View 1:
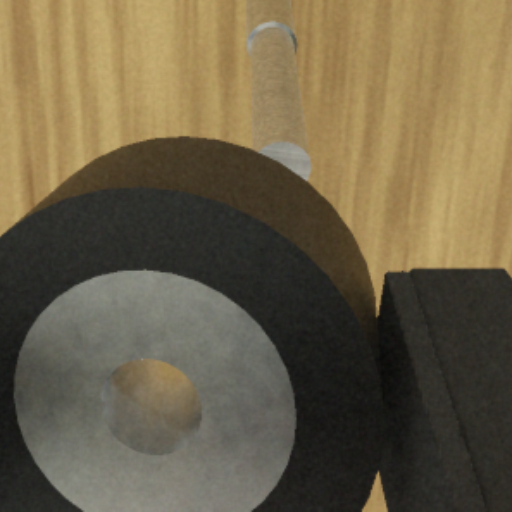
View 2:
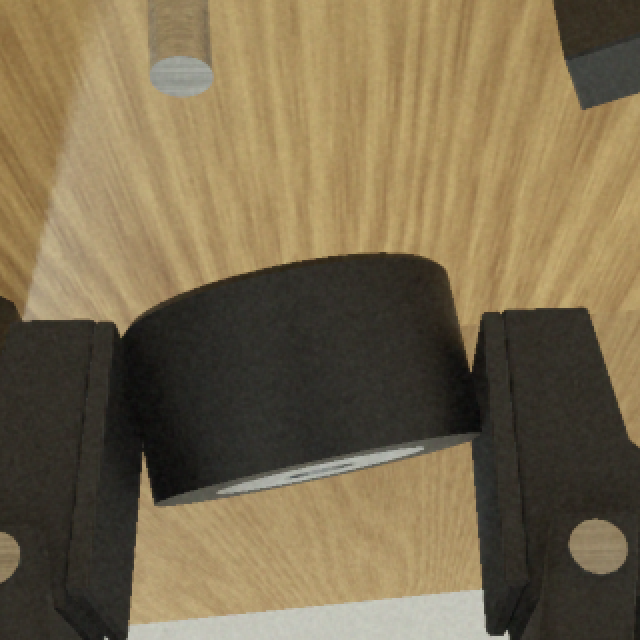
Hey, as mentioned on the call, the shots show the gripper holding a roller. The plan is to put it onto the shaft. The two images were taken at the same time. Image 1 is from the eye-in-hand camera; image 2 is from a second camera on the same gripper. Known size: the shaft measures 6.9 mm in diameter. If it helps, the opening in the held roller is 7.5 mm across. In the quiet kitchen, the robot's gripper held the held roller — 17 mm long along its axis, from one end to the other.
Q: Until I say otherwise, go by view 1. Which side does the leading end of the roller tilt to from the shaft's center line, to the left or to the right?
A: right

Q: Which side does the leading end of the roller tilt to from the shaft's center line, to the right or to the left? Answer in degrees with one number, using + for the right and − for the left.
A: 7

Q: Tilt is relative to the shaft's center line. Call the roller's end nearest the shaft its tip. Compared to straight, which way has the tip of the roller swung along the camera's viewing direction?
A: Away from the camera

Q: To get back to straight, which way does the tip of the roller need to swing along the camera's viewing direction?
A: Toward the camera

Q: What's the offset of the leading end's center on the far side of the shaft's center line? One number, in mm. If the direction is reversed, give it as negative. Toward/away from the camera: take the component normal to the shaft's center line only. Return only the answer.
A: -0.3

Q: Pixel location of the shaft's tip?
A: (281, 167)

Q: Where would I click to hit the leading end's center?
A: (191, 311)

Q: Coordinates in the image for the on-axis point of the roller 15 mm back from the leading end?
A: (156, 394)

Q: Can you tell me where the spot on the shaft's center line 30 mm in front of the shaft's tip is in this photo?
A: (294, 329)

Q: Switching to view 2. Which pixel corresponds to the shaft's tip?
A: (181, 77)

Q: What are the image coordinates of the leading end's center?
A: (284, 304)

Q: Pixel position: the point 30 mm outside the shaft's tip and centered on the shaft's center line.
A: (193, 330)

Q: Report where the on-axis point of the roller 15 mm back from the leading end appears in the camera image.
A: (316, 451)

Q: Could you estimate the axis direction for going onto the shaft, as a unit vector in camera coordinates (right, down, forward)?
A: [-0.09, -0.94, 0.33]

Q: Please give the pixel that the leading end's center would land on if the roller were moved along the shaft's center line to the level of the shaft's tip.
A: (266, 69)

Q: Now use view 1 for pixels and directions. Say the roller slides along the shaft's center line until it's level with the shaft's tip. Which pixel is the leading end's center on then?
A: (204, 164)
